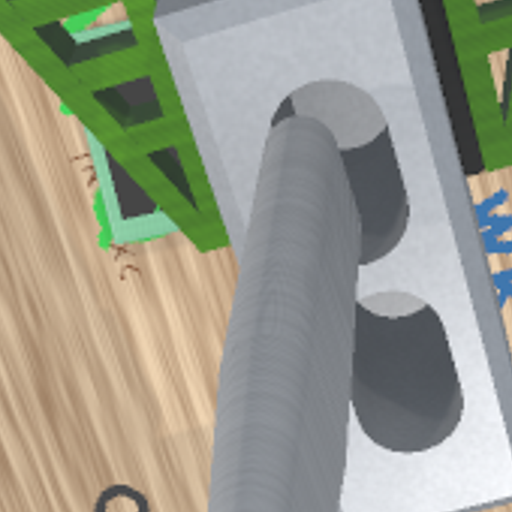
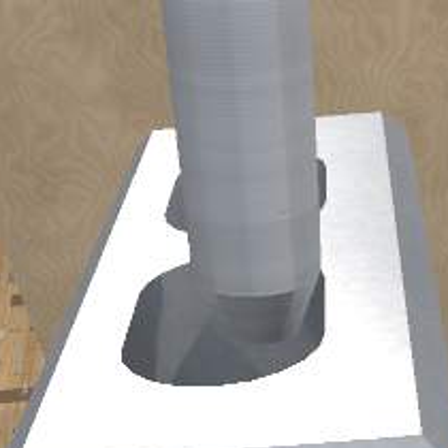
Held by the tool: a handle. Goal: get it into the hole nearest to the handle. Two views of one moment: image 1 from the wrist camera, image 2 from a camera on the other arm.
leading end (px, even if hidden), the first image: (315, 173)
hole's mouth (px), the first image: (340, 176)
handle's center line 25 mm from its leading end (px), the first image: (301, 279)
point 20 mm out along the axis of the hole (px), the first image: (344, 255)
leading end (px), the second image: (264, 312)
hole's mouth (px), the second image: (227, 312)
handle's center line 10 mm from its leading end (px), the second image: (250, 136)
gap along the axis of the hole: 0.3 mm
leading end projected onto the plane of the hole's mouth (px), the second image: (264, 316)
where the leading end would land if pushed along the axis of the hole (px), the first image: (315, 172)
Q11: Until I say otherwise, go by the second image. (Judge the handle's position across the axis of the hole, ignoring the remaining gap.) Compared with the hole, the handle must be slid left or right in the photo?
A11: Left
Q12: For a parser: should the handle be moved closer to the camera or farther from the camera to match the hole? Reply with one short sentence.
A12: It should be moved farther from the camera.
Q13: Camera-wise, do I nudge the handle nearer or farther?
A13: farther
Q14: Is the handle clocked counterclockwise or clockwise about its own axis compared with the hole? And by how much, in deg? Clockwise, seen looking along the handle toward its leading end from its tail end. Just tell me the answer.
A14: counterclockwise, 1°
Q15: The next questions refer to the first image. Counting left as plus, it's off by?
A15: 2.4 mm
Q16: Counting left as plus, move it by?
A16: -2.4 mm
